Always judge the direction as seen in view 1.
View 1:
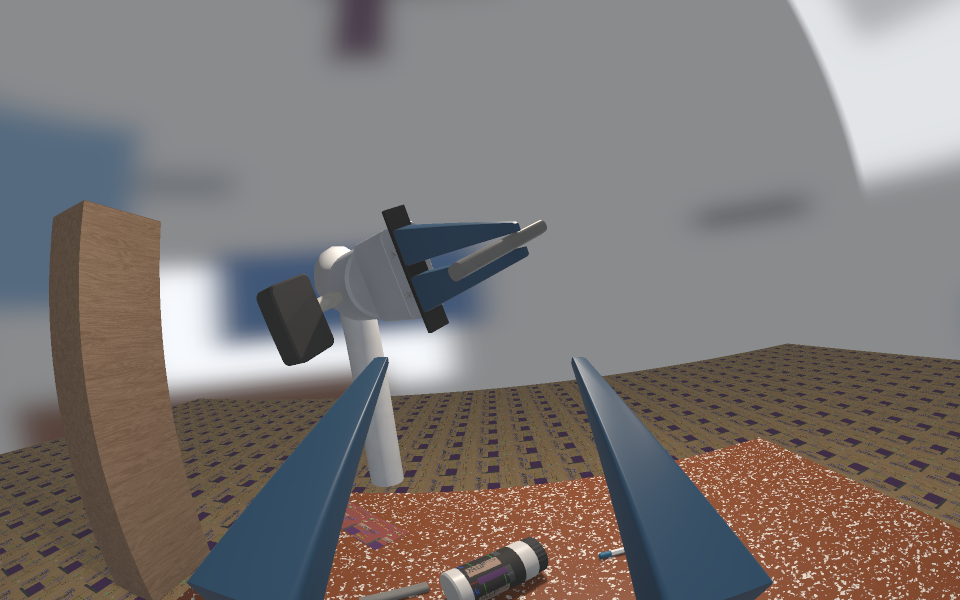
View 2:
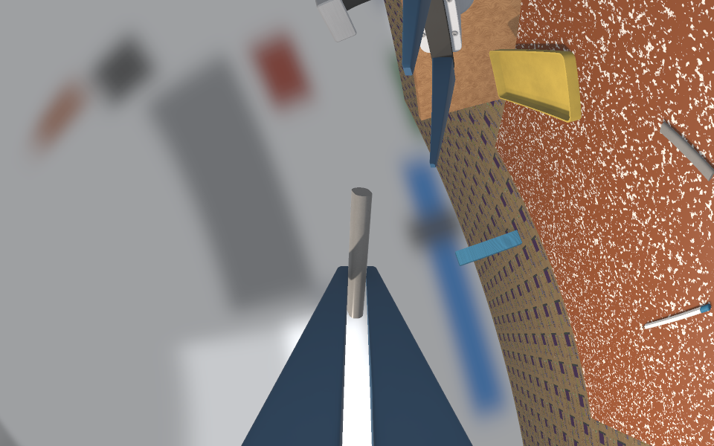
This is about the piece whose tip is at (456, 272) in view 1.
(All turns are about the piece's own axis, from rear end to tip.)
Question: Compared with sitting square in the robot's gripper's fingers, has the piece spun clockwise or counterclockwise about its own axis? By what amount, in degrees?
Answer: 16.0 degrees counterclockwise
